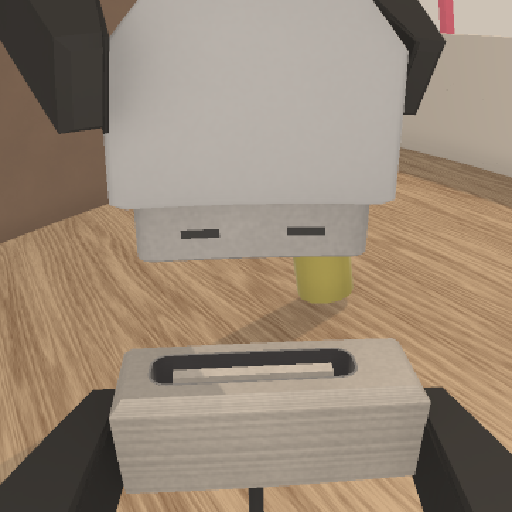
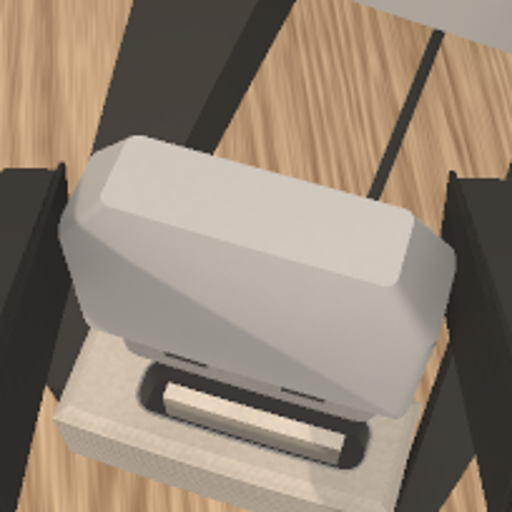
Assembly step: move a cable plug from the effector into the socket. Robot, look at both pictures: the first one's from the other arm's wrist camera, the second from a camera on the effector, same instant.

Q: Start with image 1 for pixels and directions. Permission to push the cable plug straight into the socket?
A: Yes. It's lined up and straight, so slide it straight in.
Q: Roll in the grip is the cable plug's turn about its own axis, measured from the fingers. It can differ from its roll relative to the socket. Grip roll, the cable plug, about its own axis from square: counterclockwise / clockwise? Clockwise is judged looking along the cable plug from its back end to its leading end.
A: clockwise
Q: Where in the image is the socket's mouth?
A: (253, 365)
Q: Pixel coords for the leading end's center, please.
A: (251, 248)
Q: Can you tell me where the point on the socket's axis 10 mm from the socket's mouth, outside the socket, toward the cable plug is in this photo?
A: (252, 303)
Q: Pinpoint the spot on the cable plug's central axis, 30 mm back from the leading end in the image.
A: (255, 10)
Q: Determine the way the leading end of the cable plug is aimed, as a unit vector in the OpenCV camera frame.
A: [-0.04, 0.83, 0.56]
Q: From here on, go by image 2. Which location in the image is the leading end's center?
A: (254, 360)
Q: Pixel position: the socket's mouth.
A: (253, 414)
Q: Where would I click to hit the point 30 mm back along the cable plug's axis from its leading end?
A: (256, 220)
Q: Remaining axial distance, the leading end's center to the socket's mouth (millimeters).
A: 17.8 mm
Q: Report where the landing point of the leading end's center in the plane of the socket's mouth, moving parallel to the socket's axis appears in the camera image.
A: (253, 414)
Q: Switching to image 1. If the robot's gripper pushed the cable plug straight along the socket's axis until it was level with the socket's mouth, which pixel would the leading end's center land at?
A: (252, 365)
